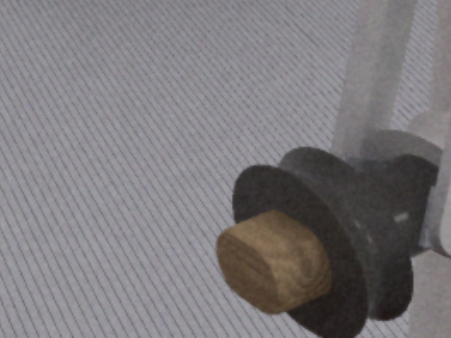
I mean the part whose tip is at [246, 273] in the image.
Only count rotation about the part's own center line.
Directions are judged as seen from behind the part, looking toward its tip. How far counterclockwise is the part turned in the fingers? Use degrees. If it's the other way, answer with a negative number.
6
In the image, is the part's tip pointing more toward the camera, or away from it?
Toward
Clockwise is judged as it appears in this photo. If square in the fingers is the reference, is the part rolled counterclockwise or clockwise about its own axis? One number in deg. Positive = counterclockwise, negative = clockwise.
-6
